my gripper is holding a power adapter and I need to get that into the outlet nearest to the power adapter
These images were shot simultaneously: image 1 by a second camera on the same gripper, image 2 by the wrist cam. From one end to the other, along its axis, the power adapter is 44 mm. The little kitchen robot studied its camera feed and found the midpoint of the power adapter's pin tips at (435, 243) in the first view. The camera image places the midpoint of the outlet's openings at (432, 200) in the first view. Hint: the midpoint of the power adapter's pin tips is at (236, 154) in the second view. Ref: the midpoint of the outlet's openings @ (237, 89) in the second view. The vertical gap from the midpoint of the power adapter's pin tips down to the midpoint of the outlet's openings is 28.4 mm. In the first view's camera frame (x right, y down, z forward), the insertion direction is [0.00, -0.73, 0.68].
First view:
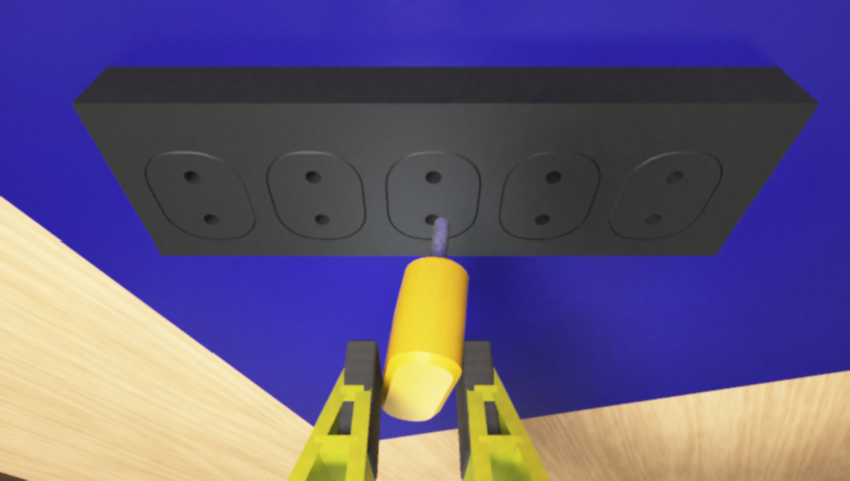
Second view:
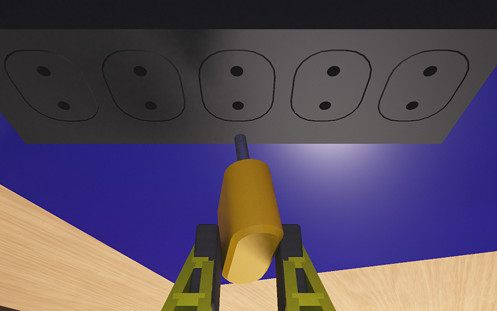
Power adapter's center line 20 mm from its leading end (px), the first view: (427, 303)
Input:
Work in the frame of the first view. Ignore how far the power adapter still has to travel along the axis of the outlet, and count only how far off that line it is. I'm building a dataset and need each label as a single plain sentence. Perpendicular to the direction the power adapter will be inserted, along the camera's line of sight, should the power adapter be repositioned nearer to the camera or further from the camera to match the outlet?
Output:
It should be repositioned further from the camera.
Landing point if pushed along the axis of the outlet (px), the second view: (237, 104)
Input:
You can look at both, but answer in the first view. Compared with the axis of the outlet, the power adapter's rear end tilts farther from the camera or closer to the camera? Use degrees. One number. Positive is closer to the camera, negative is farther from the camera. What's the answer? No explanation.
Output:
-4
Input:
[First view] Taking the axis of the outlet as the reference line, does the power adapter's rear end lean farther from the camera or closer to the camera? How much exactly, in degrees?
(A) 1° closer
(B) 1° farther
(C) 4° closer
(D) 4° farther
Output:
D
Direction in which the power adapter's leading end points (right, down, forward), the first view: [0.13, -0.77, 0.63]
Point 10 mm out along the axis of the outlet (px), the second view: (236, 105)
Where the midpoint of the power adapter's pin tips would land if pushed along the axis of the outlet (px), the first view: (433, 180)
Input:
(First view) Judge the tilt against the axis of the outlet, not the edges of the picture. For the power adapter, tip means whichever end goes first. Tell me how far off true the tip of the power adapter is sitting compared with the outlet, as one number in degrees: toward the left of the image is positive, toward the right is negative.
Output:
-7°
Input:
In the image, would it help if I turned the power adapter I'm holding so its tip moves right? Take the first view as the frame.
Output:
No
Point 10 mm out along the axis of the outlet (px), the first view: (433, 220)
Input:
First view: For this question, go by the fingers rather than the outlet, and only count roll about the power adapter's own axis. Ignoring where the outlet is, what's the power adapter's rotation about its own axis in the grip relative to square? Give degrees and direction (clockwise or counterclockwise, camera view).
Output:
10° clockwise
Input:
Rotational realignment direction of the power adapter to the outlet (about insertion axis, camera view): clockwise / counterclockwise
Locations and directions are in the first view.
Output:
counterclockwise
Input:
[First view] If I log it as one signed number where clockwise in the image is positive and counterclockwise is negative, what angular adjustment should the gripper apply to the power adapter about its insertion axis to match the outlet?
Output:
-10°
